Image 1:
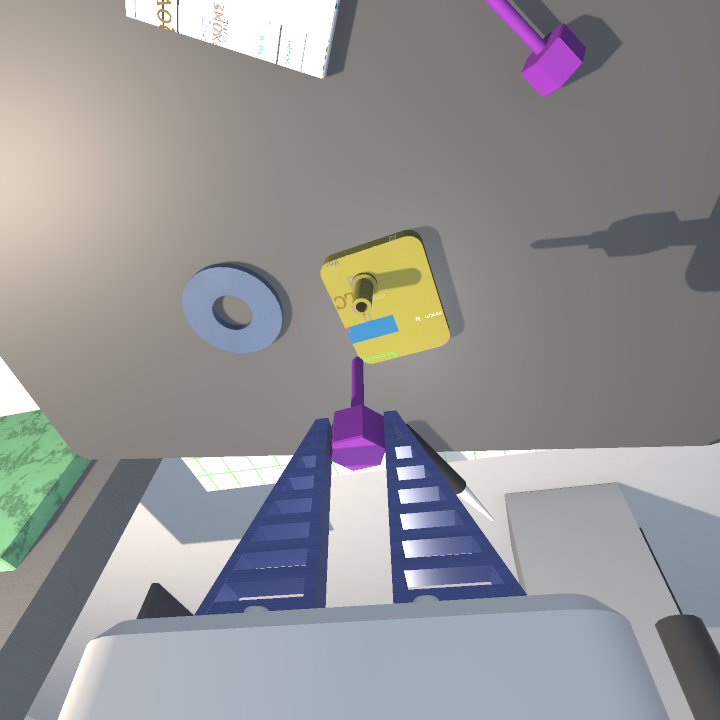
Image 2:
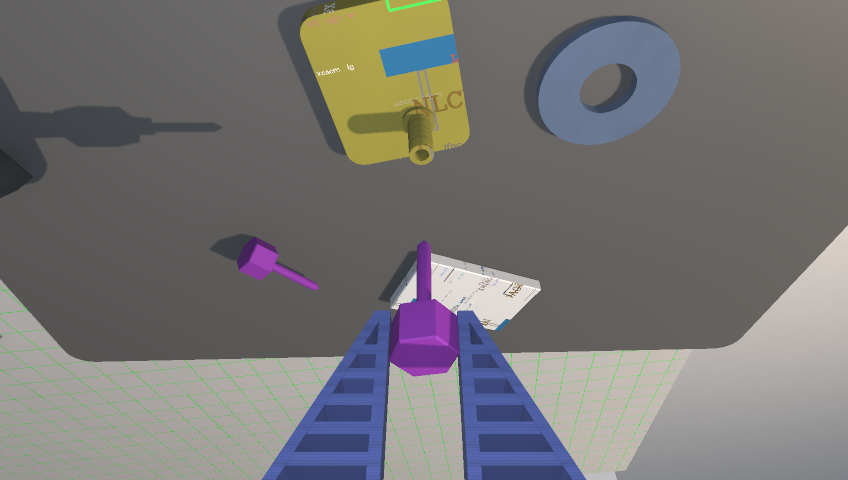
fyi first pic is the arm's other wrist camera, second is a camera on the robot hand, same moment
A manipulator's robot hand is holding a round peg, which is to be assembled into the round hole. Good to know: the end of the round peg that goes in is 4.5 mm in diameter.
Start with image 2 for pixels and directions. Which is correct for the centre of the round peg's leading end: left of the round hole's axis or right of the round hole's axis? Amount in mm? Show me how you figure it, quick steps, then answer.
Tip at [423, 241], round hole at [421, 155]
Gap along the axis ≈ 41.6 mm
Pushed straight in, it lands at [418, 159]
Its miss has a component of 3.9 px left
Scale that way ≈ 2.65 px/mm
Offset = 3.9 / 2.65 = 1.5 mm
Answer: left, 1.5 mm
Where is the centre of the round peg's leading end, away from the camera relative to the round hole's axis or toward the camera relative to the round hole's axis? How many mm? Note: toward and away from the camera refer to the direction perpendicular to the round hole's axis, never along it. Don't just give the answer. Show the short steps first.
Image 2: tip at [423, 241], round hole at [421, 155]
Image 1: tip at [357, 357], round hole at [361, 307]
Let g be the gap along the axis, d the offset away from image 2's camera, and s the offset to the right in image 2
s ≈ -1.5 mm
In image 2 it looks 27.8 mm out along the axis: 0.63 g + 0.78 d = 27.8
In image 1 it looks 19.5 mm out along the axis: 0.52 g - 0.81 d + 0.27 s = 19.5
Solving: g = 41.5 mm, d = 2.1 mm
Answer: away, 2.1 mm
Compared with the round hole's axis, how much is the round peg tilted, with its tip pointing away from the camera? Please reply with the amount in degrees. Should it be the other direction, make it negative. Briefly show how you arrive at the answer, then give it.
Tip at [423, 241]
30 mm back along its center line: [423, 313]
If it were straight, that would be at [429, 319]
The difference has a component of 6.0 px toward the camera
At about 1.95 px/mm, that's 6.0 / 1.95 = 3.1 mm
Its rear end leans asin(3.1 / 30) = 6° that way, so its tip points away from the camera
Answer: 6
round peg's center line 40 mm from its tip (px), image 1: [357, 441]
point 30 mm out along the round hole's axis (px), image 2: [426, 211]
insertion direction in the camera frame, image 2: [-0.05, -0.74, 0.67]
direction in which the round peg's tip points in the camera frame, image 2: [0.00, -0.68, 0.74]
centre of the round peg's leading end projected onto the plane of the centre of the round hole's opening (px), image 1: [363, 302]
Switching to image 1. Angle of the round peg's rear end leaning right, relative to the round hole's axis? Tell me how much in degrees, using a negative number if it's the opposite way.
4
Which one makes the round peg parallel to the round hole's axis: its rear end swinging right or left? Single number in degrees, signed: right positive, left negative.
-4
